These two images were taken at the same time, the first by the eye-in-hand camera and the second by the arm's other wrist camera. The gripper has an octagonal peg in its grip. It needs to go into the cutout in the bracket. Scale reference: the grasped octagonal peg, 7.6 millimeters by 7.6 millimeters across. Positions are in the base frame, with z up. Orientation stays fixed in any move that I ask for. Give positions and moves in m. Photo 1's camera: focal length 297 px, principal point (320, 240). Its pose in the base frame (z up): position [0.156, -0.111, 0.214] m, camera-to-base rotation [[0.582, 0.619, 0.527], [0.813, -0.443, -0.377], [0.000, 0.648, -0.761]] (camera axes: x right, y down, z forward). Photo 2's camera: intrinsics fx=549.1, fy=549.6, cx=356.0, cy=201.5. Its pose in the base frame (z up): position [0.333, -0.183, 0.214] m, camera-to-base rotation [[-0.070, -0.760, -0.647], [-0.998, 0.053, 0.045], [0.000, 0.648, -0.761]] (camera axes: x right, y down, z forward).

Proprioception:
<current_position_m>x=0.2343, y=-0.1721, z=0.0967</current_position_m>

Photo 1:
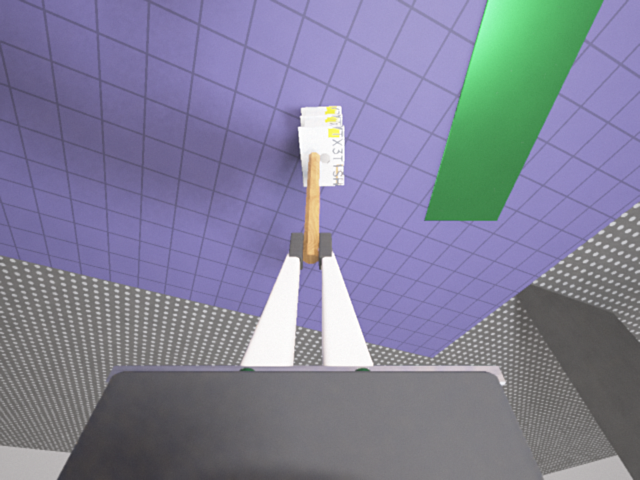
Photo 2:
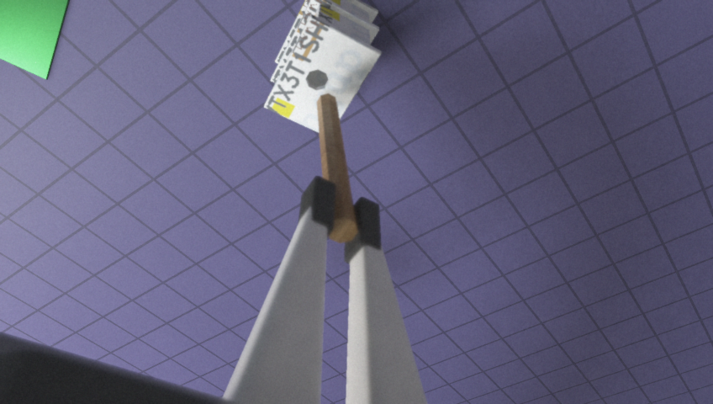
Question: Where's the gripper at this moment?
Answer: x=0.2343, y=-0.1721, z=0.0967
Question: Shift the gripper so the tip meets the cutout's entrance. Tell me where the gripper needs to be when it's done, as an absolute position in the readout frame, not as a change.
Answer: x=0.2417, y=-0.1688, z=0.0914
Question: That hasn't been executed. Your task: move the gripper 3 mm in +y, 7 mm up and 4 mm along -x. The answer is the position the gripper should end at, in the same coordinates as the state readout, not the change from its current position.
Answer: x=0.2303, y=-0.1691, z=0.1037
